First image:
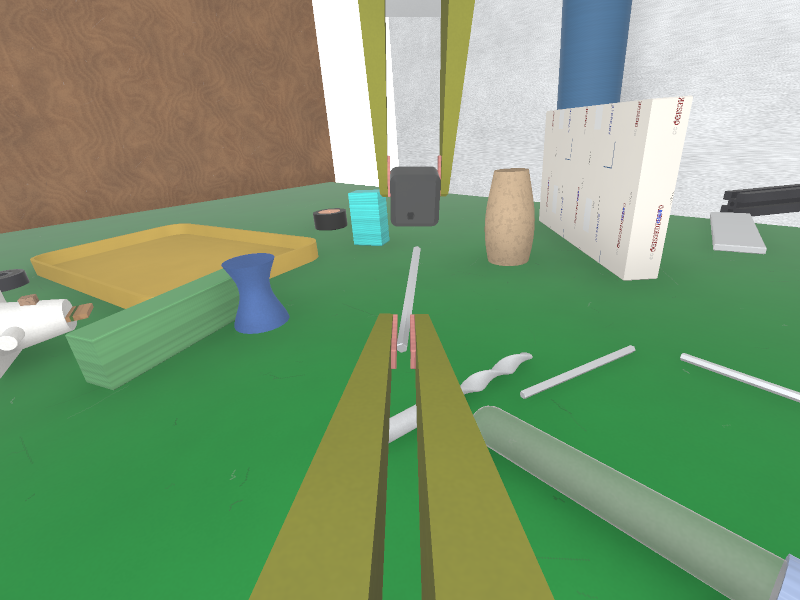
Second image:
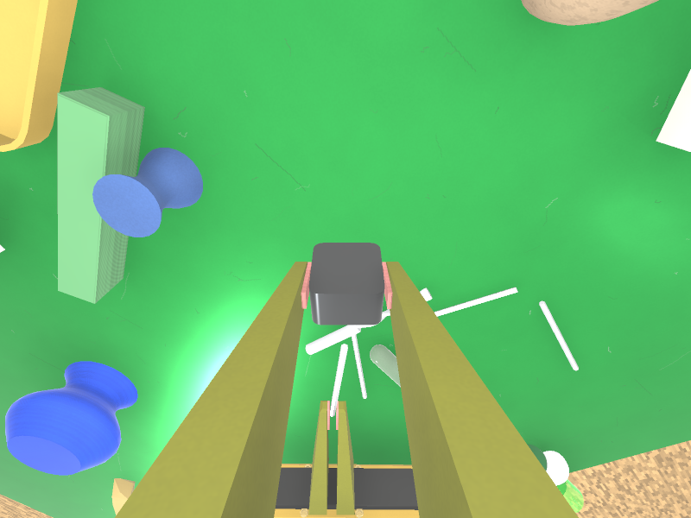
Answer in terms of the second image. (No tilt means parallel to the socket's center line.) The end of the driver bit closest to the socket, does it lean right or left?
It leans right.
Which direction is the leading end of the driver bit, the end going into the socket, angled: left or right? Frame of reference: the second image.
right
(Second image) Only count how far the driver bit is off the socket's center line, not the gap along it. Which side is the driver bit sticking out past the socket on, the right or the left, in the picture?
right
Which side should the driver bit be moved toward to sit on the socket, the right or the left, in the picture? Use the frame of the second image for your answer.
left
